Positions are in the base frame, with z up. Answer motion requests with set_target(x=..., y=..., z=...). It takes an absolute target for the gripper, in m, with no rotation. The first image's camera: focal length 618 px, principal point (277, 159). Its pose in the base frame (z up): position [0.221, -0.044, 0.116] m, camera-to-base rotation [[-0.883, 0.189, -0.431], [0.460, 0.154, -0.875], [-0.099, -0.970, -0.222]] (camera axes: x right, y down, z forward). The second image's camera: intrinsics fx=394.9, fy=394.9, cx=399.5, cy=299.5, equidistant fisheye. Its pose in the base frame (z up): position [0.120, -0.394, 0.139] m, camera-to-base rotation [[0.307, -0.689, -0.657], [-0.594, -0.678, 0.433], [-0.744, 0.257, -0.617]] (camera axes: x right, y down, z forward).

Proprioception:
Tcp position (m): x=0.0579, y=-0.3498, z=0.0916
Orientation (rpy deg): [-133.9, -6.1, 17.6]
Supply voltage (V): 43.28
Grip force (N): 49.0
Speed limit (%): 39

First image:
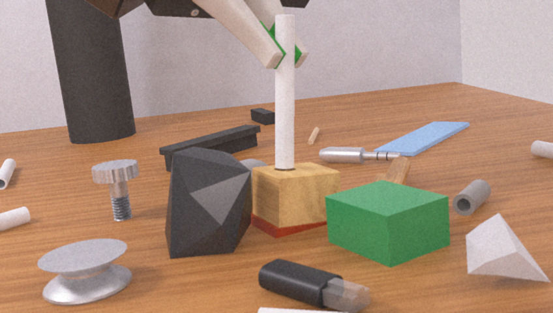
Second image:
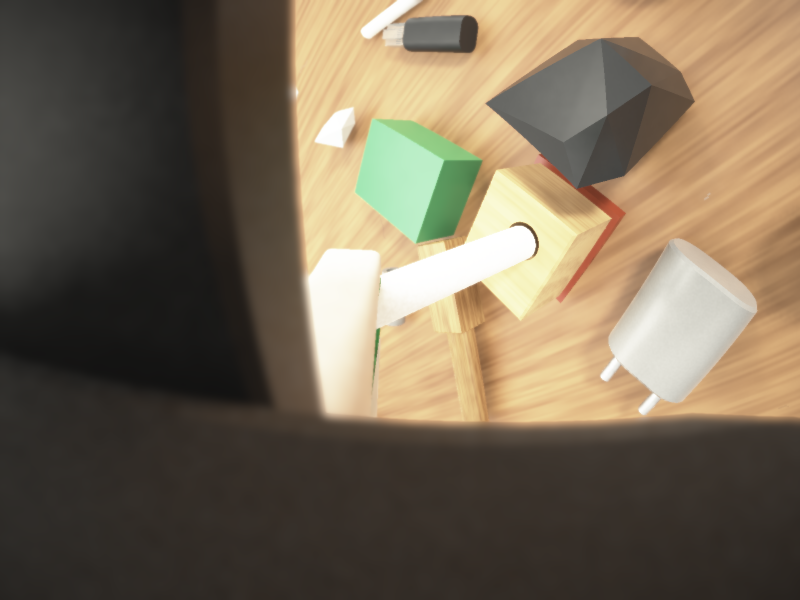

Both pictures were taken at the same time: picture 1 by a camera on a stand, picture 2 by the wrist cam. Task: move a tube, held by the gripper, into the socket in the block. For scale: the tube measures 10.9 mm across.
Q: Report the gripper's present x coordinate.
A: 0.0579
